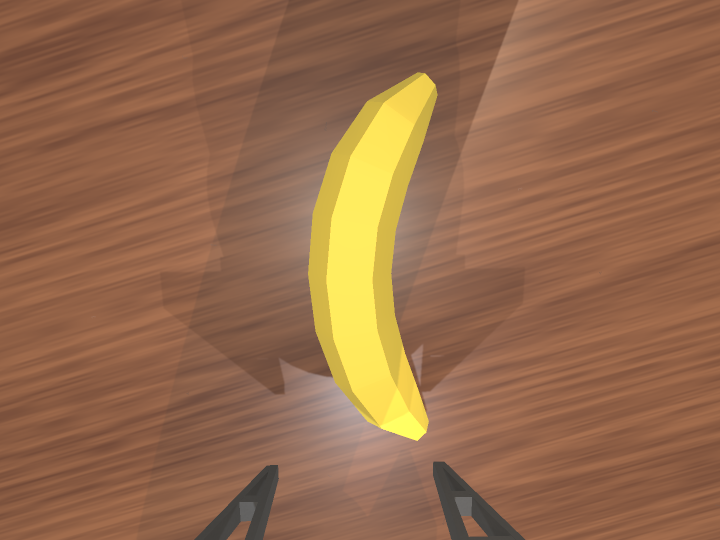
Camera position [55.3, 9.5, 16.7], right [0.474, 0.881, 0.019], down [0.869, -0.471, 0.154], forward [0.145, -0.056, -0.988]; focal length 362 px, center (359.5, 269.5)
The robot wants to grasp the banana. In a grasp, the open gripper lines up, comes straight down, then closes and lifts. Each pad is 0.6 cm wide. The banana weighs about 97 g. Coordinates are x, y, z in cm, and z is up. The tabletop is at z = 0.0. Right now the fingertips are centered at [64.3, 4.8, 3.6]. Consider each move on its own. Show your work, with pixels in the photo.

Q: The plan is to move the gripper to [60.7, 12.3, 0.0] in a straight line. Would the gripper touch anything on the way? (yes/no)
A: Path of the gripper's tip: [356, 470] to [460, 288]
Height above the table: 3.6 cm to 0.0 cm
After 4.1 cm, a finger hits the banana at [336, 374].
Answer: yes

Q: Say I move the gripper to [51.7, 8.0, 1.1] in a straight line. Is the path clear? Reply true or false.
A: Path of the gripper's tip: [356, 470] to [280, 154]
Height above the table: 3.6 cm to 1.1 cm
After 8.1 cm, a finger hits the banana at [385, 265].
Answer: false

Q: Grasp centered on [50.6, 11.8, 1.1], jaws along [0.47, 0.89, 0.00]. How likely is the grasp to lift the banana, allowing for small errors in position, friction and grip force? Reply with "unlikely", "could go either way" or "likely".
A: Open fingertips: [270, 81] and [425, 81]
Their height above the table: 1.1 cm
Way in: a finger hits the banana at [426, 87].
Answer: unlikely

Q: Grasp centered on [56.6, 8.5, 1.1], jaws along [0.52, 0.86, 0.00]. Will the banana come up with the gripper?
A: Open fingertips: [275, 247] and [419, 254]
Their height above the table: 1.1 cm
Way in: clear.
The fingers overlap it by 1.9 cm from their tips.
Width at the pads: 3.4 cm
Once gripped, the pads press on it head-on.
Weight: about 97 g
Center of mass: [367, 273], 1.1 cm horizontally from the middle of where it's gripped
The pads can hold that.
Answer: Yes.
